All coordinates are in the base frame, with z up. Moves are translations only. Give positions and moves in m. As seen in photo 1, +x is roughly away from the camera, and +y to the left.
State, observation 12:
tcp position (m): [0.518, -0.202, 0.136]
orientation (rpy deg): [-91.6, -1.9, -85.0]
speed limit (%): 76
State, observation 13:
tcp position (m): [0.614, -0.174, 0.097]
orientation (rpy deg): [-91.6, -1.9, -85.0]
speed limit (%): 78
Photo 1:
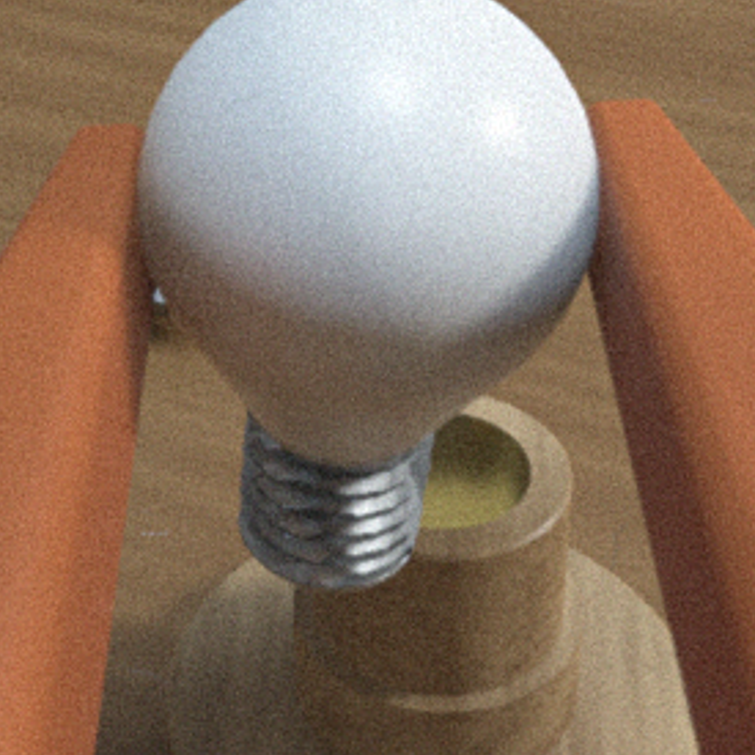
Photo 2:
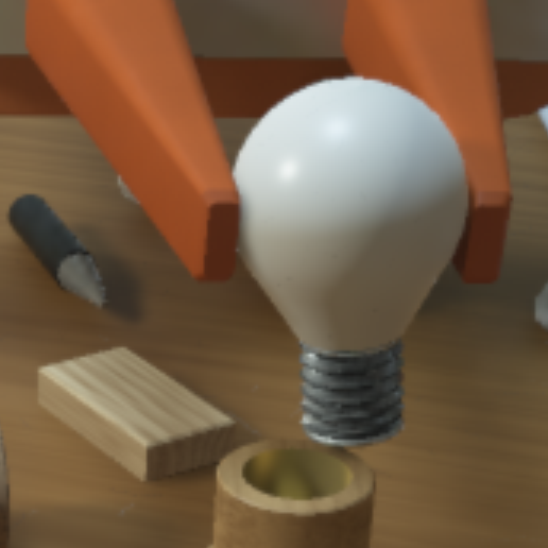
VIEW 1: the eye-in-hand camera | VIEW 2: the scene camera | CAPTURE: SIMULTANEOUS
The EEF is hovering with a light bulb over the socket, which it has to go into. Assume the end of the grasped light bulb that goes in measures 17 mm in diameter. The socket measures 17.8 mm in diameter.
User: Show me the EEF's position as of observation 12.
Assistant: [0.518, -0.202, 0.136]
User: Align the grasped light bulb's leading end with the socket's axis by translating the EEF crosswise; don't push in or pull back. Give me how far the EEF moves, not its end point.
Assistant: [0.012, -0.010, 0.000]
